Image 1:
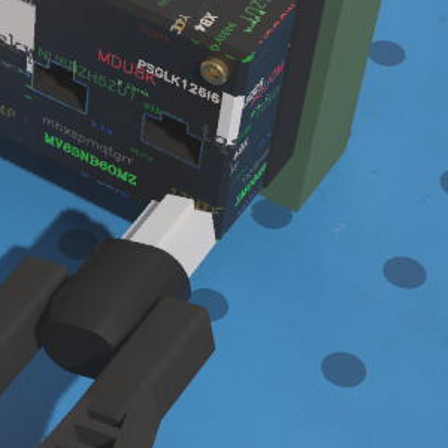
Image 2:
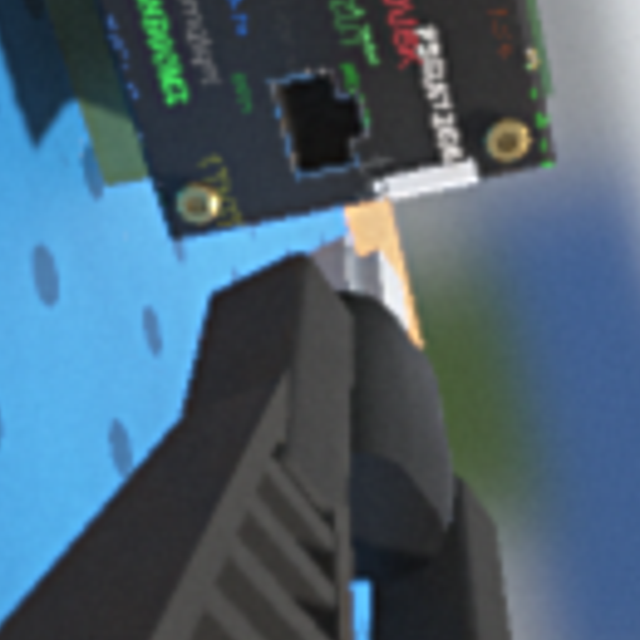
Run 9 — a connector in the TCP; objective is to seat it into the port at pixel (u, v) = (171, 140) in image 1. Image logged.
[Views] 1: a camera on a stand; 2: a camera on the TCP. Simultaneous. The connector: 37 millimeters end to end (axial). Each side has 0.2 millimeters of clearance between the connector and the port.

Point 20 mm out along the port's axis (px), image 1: [115, 205]
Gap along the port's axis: 17.0 mm
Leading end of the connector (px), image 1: [184, 220]
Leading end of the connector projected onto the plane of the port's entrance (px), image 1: [231, 163]
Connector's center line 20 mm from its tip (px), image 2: [352, 397]
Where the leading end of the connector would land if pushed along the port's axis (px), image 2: [348, 215]
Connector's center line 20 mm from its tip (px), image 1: [129, 289]
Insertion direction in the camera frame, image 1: [0.60, -0.59, 0.53]
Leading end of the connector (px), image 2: [345, 286]
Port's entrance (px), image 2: [314, 124]
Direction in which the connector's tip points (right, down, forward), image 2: [-0.11, -0.34, 0.93]

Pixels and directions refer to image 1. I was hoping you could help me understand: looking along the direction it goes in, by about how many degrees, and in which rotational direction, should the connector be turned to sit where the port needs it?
16.1° clockwise

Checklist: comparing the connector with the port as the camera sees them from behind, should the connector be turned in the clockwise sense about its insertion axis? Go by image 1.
Yes

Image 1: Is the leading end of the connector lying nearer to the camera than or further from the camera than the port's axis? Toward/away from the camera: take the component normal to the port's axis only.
Nearer

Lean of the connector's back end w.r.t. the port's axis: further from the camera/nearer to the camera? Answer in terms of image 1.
Nearer
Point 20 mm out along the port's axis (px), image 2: [304, 199]
